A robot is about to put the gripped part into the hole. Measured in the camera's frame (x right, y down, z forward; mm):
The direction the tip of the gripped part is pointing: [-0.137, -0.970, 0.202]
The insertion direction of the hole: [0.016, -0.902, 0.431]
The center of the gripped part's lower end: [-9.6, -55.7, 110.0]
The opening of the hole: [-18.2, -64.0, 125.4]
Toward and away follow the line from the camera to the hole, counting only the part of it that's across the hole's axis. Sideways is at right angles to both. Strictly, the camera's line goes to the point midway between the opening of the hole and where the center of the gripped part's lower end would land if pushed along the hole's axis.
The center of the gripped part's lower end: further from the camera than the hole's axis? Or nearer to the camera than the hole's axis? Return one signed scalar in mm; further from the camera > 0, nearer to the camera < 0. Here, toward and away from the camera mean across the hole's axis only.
-11.8

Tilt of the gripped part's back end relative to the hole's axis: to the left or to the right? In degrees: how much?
11° right

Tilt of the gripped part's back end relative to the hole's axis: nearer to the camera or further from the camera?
further

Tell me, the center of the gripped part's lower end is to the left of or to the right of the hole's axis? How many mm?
6.7 mm right
